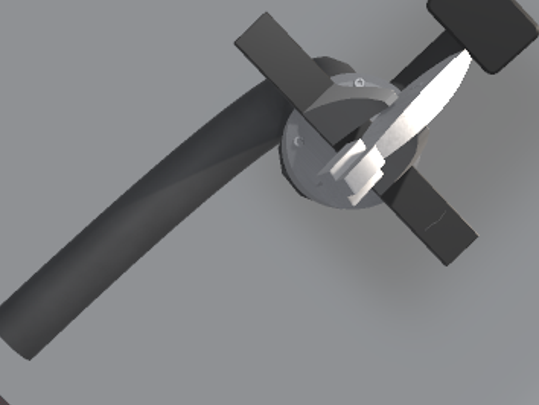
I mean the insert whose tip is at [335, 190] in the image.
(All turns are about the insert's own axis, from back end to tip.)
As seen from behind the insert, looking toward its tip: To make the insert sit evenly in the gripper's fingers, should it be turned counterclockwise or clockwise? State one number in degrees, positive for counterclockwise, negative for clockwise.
-15
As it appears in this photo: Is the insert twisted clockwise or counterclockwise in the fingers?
Clockwise
